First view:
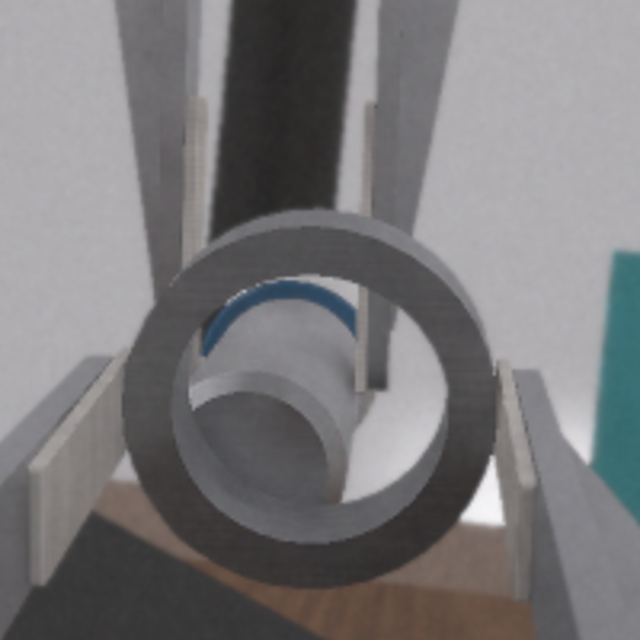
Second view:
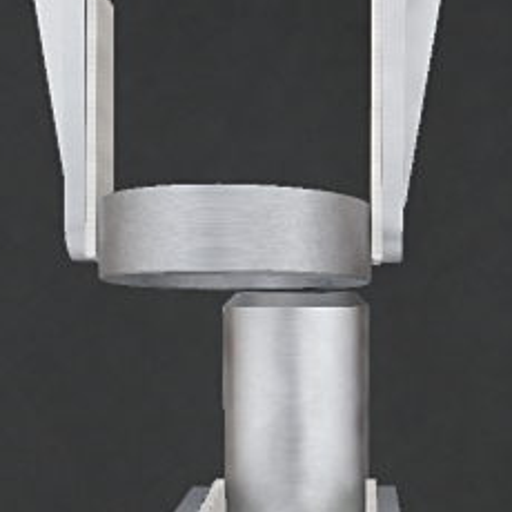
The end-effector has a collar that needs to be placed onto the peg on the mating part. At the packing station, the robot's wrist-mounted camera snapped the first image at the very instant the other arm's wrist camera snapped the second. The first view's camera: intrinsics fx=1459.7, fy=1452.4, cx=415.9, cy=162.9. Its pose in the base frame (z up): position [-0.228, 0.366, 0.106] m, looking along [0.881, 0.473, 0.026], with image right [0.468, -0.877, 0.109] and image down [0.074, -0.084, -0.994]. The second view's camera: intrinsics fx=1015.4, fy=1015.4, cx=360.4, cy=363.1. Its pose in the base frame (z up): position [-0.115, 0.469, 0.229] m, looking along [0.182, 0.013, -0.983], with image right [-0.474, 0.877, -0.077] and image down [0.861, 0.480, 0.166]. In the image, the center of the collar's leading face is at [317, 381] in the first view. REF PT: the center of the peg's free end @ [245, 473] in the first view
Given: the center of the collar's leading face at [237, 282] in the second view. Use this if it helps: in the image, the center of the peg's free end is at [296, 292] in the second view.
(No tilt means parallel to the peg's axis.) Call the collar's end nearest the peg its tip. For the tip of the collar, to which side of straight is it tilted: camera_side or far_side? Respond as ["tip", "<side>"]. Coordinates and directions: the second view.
["tip", "camera_side"]

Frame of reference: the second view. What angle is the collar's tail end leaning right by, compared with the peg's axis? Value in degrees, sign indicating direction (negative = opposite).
1

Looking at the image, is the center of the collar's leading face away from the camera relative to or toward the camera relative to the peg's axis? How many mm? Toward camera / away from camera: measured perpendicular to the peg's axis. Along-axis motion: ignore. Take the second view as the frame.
toward, 10.2 mm

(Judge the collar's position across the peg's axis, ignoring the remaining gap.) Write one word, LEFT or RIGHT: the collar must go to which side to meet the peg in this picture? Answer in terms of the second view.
RIGHT
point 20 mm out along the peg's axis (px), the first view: [222, 528]
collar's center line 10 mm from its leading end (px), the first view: [310, 408]
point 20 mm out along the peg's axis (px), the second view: [295, 161]
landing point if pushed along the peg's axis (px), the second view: [237, 293]
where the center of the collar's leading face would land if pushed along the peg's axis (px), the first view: [318, 378]

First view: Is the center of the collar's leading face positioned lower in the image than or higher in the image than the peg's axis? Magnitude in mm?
higher, 10.7 mm

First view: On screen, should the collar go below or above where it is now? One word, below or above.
below
